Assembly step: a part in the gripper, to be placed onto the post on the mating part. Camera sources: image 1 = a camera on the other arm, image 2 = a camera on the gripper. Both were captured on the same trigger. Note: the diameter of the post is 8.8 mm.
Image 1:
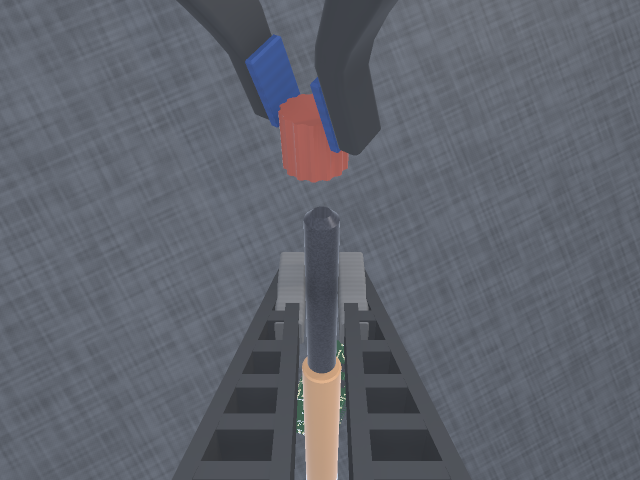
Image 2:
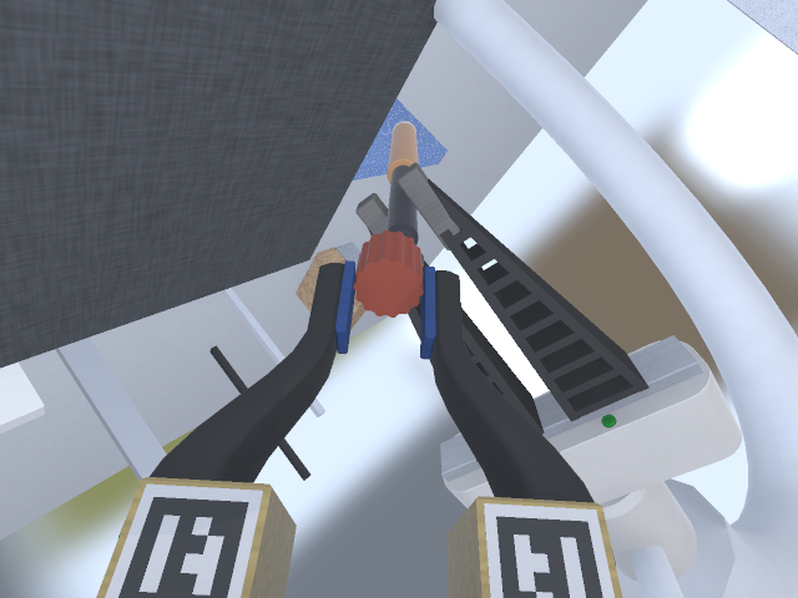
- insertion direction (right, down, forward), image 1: [0.00, 0.77, 0.64]
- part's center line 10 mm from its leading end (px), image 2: [389, 280]
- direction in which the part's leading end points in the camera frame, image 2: [0.02, -0.56, 0.83]
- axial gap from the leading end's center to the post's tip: 12.1 mm

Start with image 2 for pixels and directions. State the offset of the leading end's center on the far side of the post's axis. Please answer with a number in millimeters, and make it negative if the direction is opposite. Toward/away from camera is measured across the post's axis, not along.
-1.0

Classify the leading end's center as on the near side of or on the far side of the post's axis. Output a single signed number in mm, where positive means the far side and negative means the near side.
-1.0
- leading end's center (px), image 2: [390, 258]
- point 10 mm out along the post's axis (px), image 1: [321, 177]

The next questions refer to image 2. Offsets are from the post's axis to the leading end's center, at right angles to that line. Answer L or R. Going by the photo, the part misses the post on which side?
L

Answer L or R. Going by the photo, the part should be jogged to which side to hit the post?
R
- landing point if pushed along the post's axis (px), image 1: [316, 206]
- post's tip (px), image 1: [321, 212]
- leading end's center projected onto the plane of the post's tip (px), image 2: [392, 237]

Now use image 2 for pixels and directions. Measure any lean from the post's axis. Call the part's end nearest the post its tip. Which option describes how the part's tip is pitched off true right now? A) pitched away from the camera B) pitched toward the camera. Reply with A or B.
B

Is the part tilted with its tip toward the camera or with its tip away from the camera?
It's tilted 2.1° with its tip toward the camera.
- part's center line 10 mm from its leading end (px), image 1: [314, 124]
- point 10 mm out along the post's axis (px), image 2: [401, 258]
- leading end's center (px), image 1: [315, 163]
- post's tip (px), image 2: [401, 241]

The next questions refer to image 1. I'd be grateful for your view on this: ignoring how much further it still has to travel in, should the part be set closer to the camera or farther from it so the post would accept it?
closer
